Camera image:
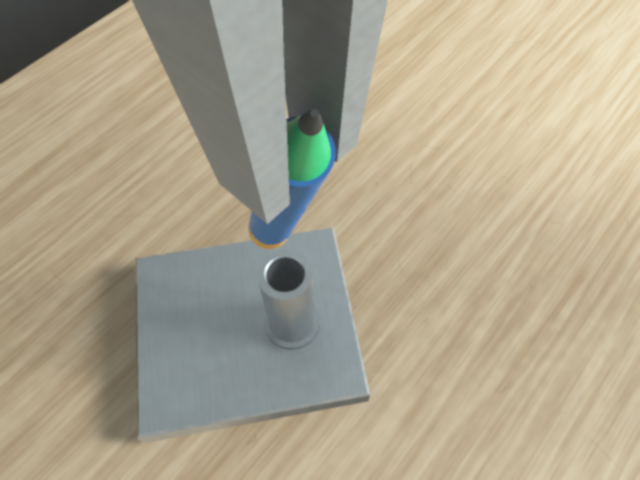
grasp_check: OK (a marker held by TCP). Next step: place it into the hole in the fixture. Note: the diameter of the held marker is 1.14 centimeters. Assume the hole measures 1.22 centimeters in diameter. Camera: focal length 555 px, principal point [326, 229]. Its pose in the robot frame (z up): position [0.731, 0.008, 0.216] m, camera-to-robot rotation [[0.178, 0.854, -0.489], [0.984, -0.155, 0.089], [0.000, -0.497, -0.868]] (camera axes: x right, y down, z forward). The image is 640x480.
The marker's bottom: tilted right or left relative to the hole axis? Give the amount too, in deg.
left, 6°
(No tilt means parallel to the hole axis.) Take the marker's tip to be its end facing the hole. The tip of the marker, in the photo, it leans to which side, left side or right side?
left
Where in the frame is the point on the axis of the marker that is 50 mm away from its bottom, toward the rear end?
[287, 183]
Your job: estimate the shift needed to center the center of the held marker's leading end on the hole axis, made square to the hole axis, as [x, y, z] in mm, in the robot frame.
[1.9, 2.5, 0.0]
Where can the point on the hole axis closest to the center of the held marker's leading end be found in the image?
[278, 233]
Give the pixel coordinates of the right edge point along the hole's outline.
[303, 270]
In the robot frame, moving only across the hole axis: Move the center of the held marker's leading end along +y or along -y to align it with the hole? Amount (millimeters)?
+y, 2 mm
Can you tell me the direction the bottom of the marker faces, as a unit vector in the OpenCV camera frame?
[-0.17, 0.18, 0.97]
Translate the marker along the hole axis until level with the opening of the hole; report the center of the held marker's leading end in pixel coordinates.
[276, 269]
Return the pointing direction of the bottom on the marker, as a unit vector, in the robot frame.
[-0.35, -0.11, -0.93]
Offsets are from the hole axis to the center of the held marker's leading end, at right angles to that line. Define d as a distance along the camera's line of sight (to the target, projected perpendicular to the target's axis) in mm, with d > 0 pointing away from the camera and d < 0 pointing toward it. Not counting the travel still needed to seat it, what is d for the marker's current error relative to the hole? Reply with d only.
2
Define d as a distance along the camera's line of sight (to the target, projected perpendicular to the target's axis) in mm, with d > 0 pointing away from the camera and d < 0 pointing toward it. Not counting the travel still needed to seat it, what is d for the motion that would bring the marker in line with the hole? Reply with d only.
-2
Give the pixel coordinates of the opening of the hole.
[284, 273]
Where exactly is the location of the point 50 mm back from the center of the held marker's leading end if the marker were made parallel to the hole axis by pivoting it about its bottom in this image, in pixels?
[246, 105]
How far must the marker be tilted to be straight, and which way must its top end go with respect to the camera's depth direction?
21 degrees, top end away from the camera
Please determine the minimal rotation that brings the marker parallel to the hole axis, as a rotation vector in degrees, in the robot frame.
[6, -21, 0]
